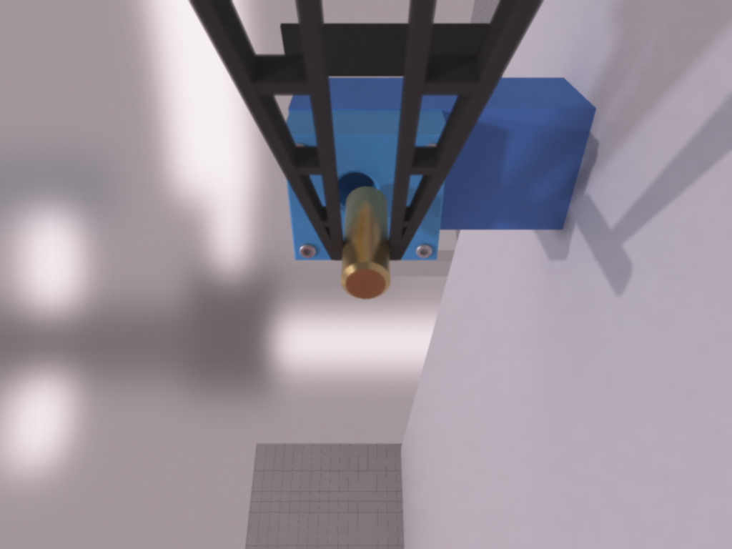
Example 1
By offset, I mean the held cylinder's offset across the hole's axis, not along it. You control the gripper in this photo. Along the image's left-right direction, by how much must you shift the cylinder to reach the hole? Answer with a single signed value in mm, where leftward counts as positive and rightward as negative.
+3.8 mm

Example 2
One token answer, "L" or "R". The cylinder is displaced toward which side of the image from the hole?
R

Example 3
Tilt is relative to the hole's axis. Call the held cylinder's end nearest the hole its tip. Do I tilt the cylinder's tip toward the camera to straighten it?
No.
